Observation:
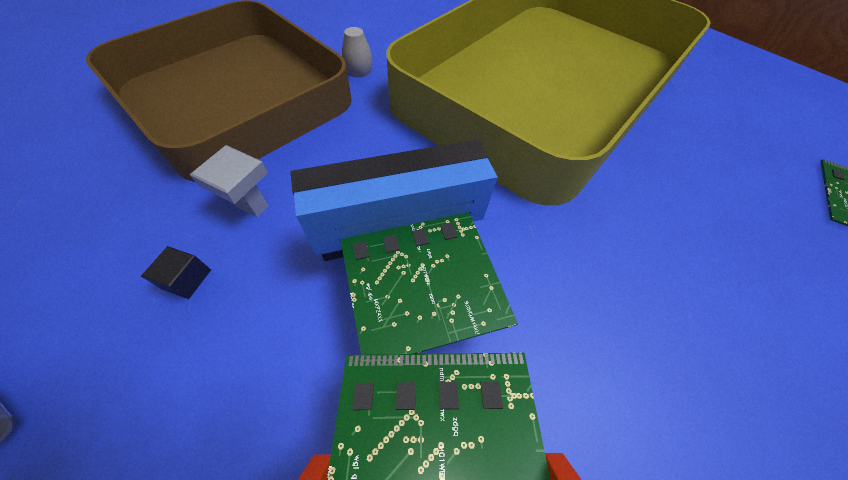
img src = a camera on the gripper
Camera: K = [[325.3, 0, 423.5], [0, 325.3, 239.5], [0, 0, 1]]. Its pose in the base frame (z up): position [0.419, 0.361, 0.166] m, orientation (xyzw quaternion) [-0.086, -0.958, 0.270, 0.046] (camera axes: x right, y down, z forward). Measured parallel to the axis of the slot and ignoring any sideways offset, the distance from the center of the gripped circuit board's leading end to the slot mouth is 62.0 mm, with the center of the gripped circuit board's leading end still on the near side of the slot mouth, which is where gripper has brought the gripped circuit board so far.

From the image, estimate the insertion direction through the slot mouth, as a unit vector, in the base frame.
[0.09, -1.00, 0.00]

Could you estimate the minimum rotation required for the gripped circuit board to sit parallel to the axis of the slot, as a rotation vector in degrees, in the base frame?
[-9, -1, 16]

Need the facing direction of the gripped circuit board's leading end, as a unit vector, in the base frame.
[-0.19, -0.97, -0.15]

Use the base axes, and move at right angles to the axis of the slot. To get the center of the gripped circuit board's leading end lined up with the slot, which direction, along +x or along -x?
-x

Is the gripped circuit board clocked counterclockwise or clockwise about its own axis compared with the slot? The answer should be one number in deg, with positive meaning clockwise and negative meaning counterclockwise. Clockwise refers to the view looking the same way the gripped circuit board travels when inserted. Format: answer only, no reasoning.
-3.1

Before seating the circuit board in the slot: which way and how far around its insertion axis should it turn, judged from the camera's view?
clockwise 3.1°

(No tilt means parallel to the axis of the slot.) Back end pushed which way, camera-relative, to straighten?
Away from the camera.

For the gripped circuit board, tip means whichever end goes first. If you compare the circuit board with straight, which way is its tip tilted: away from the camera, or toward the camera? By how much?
Away from the camera, 11.4 degrees

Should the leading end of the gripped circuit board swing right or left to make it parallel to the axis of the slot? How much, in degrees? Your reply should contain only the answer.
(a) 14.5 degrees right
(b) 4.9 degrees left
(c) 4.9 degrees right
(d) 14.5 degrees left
d

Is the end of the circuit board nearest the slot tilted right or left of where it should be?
right

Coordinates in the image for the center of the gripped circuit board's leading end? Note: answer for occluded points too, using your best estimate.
[434, 354]

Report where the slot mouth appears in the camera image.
[407, 215]

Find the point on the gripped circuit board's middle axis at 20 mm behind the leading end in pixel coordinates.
[436, 416]

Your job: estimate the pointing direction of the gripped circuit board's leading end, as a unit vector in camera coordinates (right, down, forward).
[0.00, -0.76, 0.65]

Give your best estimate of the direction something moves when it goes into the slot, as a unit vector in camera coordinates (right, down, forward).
[-0.27, -0.82, 0.50]

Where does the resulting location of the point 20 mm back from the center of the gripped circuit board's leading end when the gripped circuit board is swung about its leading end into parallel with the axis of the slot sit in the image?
[452, 415]

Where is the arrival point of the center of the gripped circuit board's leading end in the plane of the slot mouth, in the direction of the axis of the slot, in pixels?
[395, 217]
